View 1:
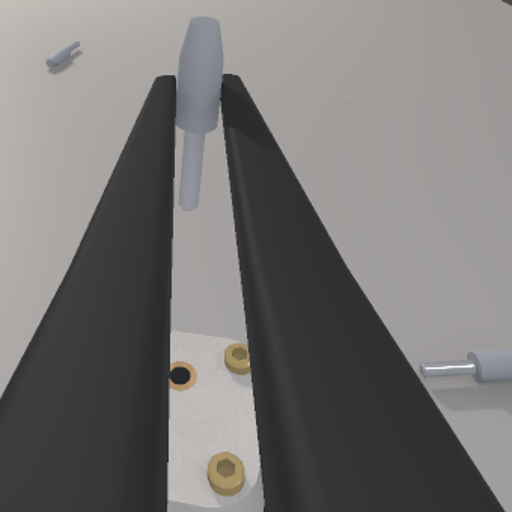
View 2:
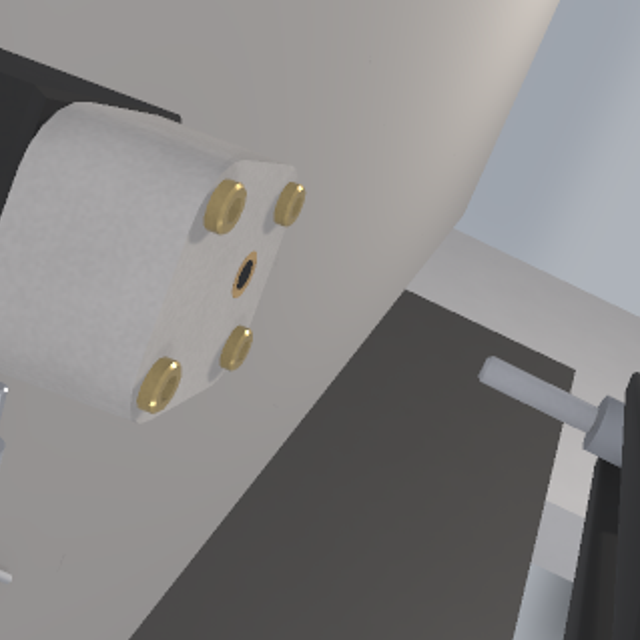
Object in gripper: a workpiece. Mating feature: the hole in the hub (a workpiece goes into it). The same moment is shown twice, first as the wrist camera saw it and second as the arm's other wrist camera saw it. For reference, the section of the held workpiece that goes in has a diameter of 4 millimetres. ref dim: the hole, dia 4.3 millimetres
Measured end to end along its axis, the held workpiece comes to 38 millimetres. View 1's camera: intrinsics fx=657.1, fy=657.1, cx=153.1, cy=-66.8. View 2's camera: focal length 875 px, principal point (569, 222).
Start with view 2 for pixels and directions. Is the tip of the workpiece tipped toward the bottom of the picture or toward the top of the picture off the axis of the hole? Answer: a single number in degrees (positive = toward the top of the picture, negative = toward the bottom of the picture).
+6
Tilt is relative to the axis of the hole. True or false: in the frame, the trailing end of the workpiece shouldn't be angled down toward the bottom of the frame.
True
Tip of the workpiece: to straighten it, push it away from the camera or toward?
Away
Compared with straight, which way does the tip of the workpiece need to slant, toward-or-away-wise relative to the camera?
Away from the camera
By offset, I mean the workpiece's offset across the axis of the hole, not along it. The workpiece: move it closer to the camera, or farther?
Closer
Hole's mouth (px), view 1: (180, 375)
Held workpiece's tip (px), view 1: (188, 206)
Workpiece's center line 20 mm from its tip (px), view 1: (196, 112)
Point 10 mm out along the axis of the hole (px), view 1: (178, 332)
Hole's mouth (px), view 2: (244, 274)
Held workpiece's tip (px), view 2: (482, 366)
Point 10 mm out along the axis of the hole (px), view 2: (314, 300)
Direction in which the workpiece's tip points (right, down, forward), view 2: [-0.89, -0.45, -0.05]
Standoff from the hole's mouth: 34.3 mm
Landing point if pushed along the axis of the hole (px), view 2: (254, 282)
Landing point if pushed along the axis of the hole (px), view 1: (193, 354)
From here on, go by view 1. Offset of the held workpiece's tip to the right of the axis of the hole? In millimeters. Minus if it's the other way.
+2.8
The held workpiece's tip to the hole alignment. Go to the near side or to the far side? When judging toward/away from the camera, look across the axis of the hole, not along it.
Near side
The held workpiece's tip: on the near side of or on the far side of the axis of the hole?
Far side
